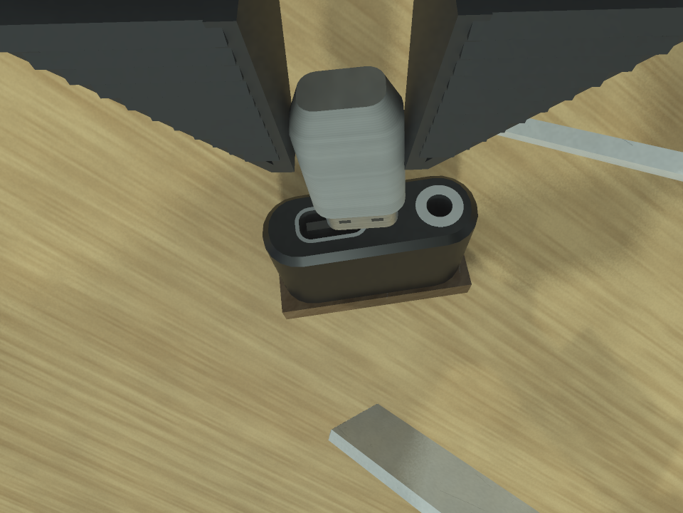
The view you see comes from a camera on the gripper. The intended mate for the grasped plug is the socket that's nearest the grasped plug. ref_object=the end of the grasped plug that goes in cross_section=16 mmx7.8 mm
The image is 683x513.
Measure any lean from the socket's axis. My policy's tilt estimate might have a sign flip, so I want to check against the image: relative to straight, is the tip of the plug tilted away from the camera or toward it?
The tip is tilted toward the camera.
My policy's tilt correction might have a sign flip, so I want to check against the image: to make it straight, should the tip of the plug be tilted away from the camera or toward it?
The tip should be tilted away from the camera.
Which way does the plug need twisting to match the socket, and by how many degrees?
Counterclockwise, 7°
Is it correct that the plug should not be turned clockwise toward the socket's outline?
Yes
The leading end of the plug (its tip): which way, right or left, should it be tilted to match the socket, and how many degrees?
Left, 3°
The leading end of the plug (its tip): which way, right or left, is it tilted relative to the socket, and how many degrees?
Right, 3°
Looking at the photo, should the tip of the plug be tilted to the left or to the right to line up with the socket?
To the left.
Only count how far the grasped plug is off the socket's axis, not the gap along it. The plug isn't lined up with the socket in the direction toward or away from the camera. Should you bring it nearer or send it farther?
Farther
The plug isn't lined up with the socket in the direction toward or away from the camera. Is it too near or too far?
Too near
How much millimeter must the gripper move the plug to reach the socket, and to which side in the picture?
8 mm to the left
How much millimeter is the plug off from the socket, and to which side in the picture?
8 mm to the right
